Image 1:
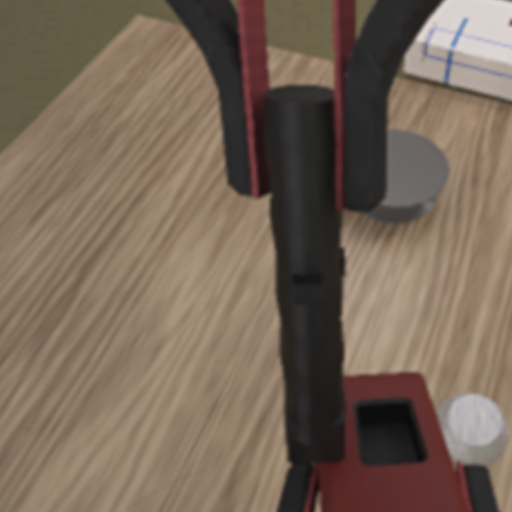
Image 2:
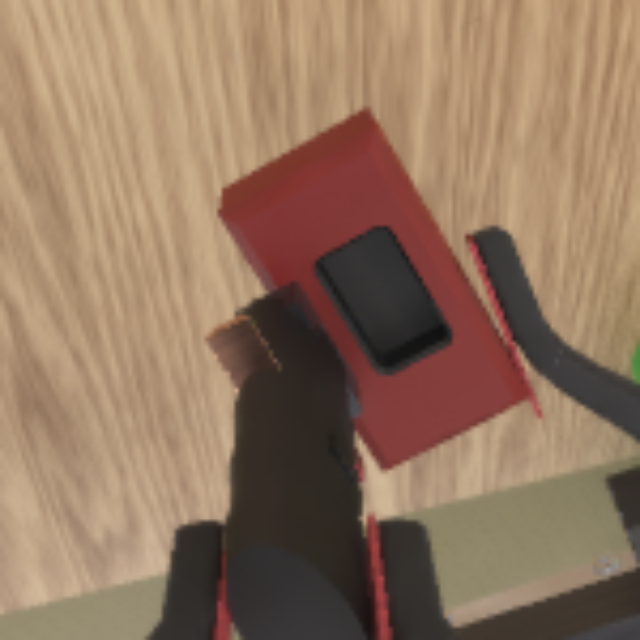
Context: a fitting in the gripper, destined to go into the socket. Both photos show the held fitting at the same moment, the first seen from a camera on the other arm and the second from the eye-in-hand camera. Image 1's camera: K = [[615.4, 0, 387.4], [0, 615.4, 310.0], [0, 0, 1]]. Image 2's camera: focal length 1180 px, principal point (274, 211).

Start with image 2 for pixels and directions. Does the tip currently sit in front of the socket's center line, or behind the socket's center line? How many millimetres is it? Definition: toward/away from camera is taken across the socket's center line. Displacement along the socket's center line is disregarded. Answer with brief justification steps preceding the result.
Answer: Image 2: tip at (296, 347), socket at (383, 302)
Image 1: tip at (316, 432), socket at (388, 429)
Let g be the gap along the axis, d the offset away from image 2's camera, and s the offset to the right in image 2
s ≈ -14.3 mm
In image 2 it looks 4.5 mm out along the axis: 0.39 g + 0.91 d + 0.09 s = 4.5
In image 1 it looks -1.0 mm out along the axis: 0.79 g - 0.58 d - 0.17 s = -1.0
Solving: g = 0.2 mm, d = 6.3 mm
So: behind, 6.3 mm

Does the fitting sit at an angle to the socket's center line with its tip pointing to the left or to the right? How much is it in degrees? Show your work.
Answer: Tip at (296, 347)
50 mm back along its center line: (299, 527)
If it were straight, that would be at (299, 526)
The difference has a component of 0.6 px to the right
At about 8.42 px/mm, that's 0.6 / 8.42 = 0.1 mm
Its rear end leans asin(0.1 / 50) = 0° that way
So: 0 deg

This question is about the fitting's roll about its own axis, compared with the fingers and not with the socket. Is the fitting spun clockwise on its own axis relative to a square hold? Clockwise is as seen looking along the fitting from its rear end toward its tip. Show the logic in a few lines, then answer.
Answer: Across its tip, its midline runs from (266, 362) to (327, 331)
Square in the fingers, that would run from (261, 347) to (332, 346)
So it's rolled about 28° anticlockwise
So: no

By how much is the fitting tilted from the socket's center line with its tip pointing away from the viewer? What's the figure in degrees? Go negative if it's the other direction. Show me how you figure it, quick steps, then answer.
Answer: If it were straight, the fitting would be seen about 25° from end-on
It's seen about 25° from end-on
Its rear end leans 25 - 25 = 0°
So: 0

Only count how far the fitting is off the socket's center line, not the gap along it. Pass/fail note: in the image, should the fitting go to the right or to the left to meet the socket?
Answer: To the right

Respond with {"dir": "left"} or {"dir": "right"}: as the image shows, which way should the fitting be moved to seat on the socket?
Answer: {"dir": "right"}
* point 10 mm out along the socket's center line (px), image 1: (389, 390)
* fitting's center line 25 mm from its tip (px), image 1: (311, 329)
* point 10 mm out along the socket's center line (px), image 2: (388, 328)
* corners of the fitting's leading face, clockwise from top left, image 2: (234, 312), (296, 280), (357, 381), (297, 412)
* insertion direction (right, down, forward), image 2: [0.01, -0.31, 0.95]
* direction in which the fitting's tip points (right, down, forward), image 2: [0.01, -0.32, 0.95]
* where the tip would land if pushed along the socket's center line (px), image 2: (296, 346)
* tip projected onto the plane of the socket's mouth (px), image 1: (316, 433)
